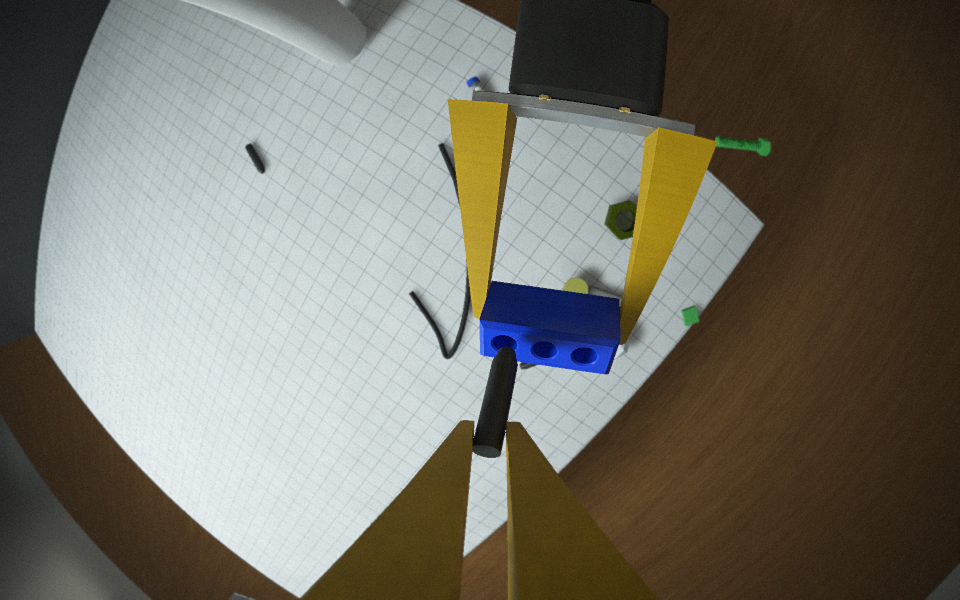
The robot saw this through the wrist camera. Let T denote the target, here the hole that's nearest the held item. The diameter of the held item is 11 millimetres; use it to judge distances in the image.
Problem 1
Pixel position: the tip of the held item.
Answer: (507, 351)
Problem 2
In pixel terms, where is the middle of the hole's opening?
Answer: (504, 344)
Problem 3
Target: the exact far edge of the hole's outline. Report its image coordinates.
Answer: (502, 352)
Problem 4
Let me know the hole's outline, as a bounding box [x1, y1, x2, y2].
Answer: [492, 336, 516, 353]
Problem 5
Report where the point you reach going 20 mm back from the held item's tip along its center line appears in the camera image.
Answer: (499, 390)
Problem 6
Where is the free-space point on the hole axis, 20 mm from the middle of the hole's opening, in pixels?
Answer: (495, 379)
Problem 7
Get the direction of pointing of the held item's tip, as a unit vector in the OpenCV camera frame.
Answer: [0.20, -0.69, 0.69]
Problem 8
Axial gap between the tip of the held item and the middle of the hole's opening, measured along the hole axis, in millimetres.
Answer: 8.2 mm
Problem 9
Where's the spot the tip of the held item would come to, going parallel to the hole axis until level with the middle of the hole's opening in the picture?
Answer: (510, 337)
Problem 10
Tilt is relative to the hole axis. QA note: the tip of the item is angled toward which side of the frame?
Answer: Left
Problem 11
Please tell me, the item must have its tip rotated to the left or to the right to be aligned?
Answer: To the right.
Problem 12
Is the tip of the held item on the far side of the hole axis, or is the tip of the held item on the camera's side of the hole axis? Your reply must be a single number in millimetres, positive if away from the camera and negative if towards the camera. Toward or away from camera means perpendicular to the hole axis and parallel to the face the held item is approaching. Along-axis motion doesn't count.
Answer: -5.7
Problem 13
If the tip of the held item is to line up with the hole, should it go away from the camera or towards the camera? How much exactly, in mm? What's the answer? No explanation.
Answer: 5.7 mm away
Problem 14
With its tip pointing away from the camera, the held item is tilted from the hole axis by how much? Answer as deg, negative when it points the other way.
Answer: -2
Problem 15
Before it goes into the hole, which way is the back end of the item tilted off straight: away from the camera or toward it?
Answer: The back end is tilted 2° away from the camera.
